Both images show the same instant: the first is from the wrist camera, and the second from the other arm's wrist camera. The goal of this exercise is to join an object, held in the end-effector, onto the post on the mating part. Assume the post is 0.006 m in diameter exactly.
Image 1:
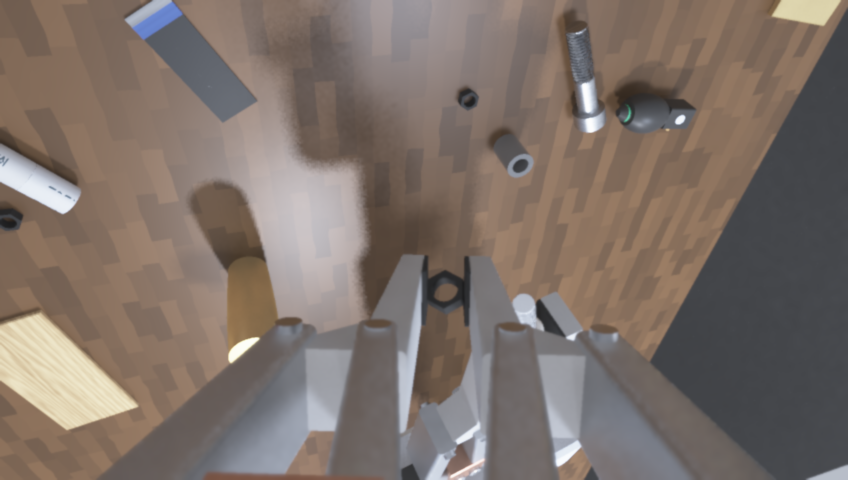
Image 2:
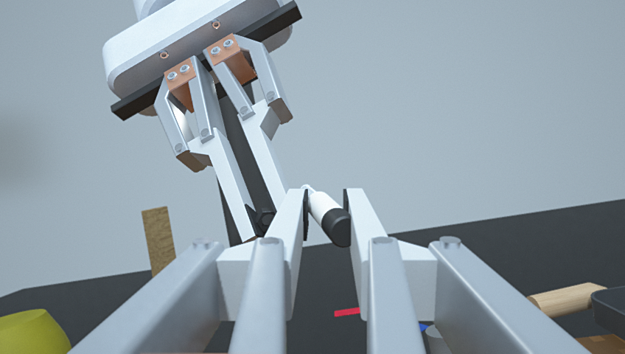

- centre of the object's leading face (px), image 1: (447, 295)
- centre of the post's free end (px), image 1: (523, 303)
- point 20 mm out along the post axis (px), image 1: (519, 271)
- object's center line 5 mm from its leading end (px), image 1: (444, 289)
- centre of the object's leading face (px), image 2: (269, 221)
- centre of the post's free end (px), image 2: (306, 191)
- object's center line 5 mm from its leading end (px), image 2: (267, 217)
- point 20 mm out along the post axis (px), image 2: (296, 181)
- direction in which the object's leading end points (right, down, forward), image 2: [0.25, 0.25, -0.94]
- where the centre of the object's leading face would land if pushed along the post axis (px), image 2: (269, 222)
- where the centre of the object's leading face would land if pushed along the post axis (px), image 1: (447, 296)
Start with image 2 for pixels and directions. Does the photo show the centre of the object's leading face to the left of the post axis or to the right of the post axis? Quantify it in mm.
left, 16.3 mm
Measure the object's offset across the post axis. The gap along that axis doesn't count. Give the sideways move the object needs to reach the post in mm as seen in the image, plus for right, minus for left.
+16.3 mm
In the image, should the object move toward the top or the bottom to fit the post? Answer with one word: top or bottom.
top
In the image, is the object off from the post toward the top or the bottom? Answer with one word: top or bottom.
bottom
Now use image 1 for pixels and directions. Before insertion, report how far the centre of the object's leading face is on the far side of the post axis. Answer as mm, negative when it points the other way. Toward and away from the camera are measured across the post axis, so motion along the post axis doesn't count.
7.8
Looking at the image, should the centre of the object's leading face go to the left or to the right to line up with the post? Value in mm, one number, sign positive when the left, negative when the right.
-19.2
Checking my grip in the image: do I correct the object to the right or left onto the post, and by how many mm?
Right, 19.2 mm
